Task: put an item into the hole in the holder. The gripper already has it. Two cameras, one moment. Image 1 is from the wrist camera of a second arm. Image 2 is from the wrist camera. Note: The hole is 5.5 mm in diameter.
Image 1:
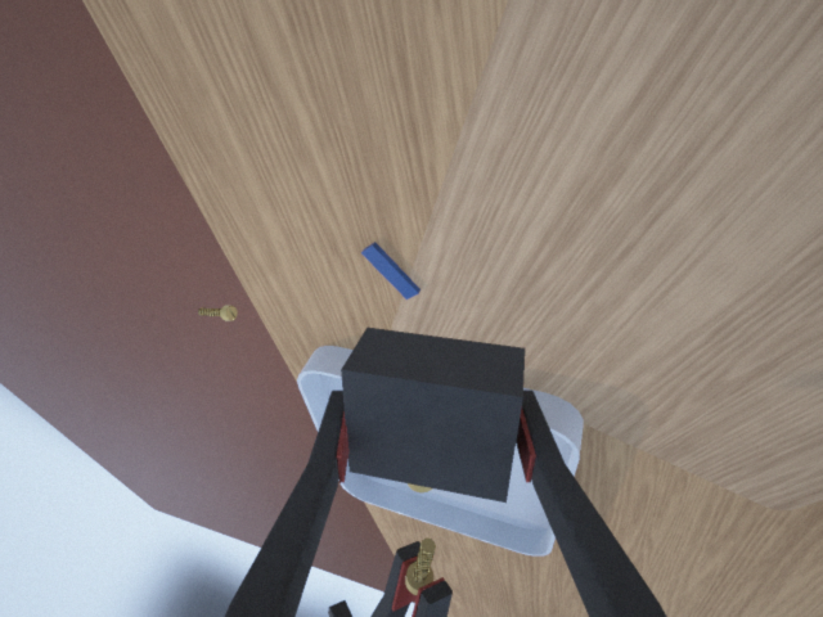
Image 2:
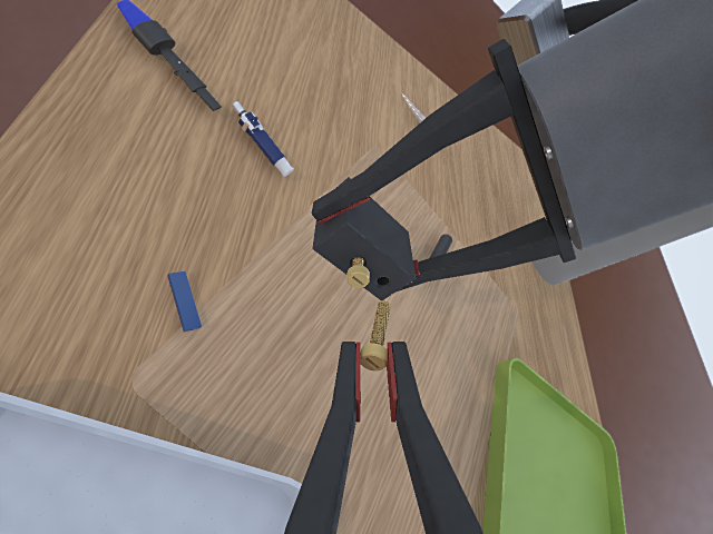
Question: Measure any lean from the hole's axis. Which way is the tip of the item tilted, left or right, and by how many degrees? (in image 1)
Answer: Right, 7 degrees

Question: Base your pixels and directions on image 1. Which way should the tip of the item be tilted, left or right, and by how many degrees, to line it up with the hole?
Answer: Left, 7 degrees

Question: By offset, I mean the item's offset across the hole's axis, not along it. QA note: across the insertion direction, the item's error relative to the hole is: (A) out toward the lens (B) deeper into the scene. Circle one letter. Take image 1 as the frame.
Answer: A

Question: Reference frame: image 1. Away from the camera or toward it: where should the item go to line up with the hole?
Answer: Away from it

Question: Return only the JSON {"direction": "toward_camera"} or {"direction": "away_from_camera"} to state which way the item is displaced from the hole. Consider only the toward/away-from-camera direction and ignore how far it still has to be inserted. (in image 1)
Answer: {"direction": "toward_camera"}

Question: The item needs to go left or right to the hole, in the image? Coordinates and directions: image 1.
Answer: Right

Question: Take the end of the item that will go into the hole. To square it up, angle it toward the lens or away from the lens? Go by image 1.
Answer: Away from the lens

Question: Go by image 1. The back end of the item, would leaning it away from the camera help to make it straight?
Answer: No

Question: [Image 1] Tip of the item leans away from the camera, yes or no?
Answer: No
